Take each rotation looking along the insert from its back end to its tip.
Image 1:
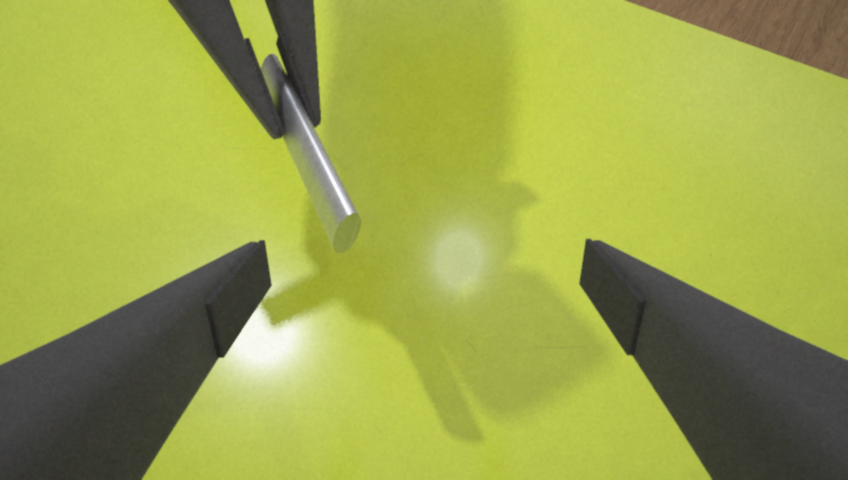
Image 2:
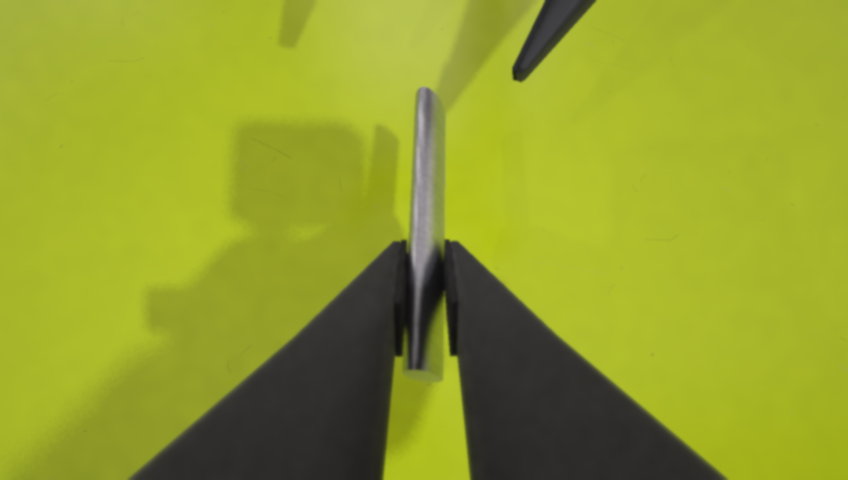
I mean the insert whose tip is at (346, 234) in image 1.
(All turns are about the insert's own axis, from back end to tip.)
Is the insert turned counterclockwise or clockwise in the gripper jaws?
Counterclockwise
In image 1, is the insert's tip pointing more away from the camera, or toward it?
Toward
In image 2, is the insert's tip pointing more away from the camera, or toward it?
Away
